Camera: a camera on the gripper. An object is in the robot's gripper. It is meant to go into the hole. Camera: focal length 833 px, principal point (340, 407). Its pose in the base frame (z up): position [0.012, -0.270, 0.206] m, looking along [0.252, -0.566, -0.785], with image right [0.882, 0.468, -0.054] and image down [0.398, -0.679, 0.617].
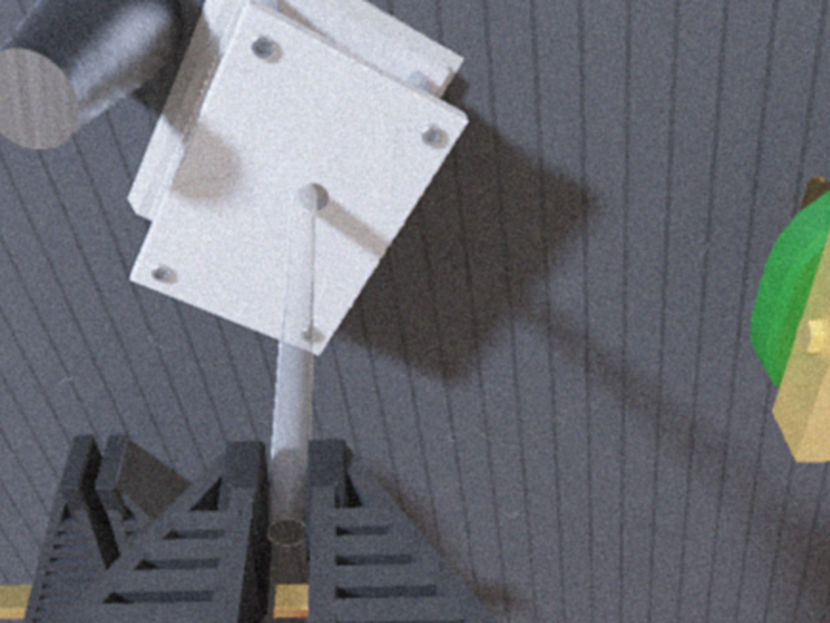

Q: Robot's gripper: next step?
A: Move the object 2 mm right and 1 mm away from the camera. Then guide it straight in.
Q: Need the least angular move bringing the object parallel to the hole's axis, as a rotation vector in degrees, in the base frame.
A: [0, 1, 0]
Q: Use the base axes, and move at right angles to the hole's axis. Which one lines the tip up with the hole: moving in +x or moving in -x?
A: +x
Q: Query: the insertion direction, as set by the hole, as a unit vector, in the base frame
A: [-0.10, 0.00, -1.00]
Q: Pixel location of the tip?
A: (303, 193)
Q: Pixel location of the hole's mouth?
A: (313, 197)
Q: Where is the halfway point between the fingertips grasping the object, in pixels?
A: (289, 482)
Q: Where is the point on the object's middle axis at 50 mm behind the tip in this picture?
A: (297, 328)
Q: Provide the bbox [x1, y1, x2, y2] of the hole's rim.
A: [298, 182, 329, 211]
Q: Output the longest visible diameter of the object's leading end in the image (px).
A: 26 px
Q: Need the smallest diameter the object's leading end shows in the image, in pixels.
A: 24 px
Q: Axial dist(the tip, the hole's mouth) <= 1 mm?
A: Yes
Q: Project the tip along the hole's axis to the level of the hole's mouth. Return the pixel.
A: (303, 192)
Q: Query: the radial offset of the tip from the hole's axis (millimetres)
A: 3 mm
